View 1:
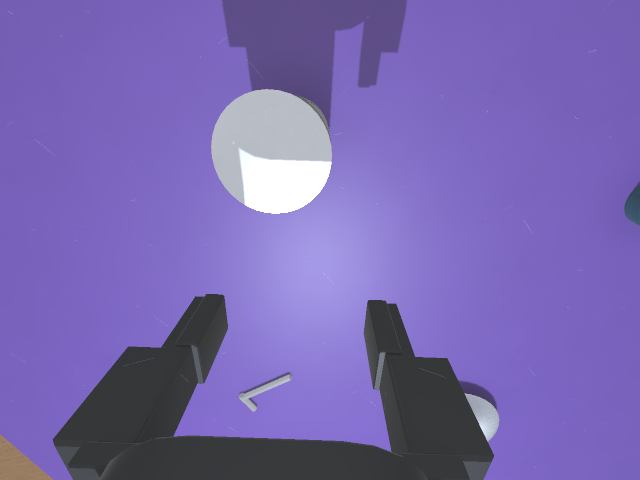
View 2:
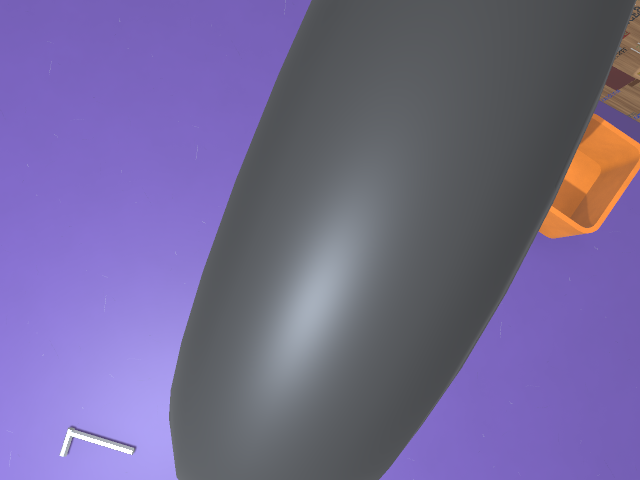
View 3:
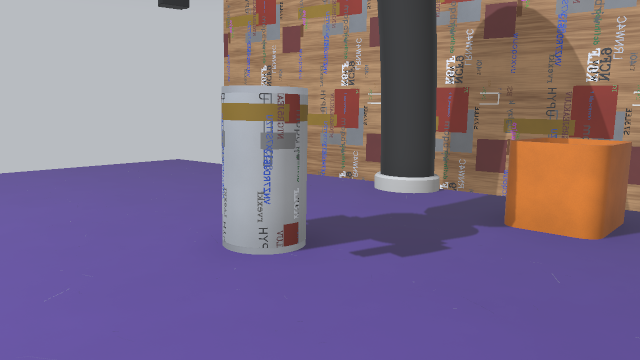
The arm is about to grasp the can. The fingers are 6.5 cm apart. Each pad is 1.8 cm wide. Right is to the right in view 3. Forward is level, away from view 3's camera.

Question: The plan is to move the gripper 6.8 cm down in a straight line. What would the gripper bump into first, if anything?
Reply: Nothing
